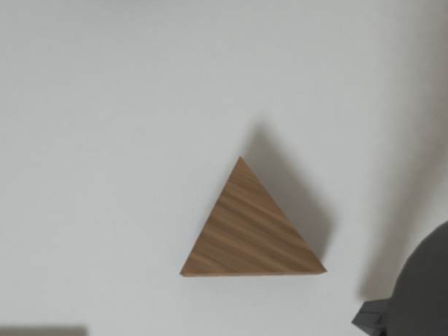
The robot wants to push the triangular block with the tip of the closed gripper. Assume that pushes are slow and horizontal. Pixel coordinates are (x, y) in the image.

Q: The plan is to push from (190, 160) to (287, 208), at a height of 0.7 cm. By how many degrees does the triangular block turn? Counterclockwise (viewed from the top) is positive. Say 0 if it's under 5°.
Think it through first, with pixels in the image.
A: In the image, it goes mostly right.
The center of mass is at (247, 236).
The push's line passes above the center of mass.
Pushing right, above the center of mass, turns it clockwise.
Answer: -55
